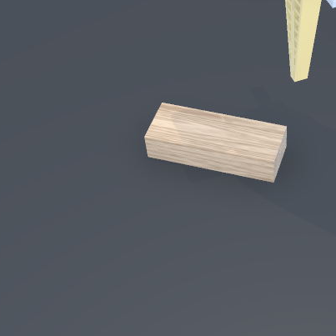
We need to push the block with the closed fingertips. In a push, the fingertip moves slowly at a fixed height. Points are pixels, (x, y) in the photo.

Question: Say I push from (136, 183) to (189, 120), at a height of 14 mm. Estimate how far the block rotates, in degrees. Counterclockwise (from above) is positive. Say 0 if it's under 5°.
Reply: -36
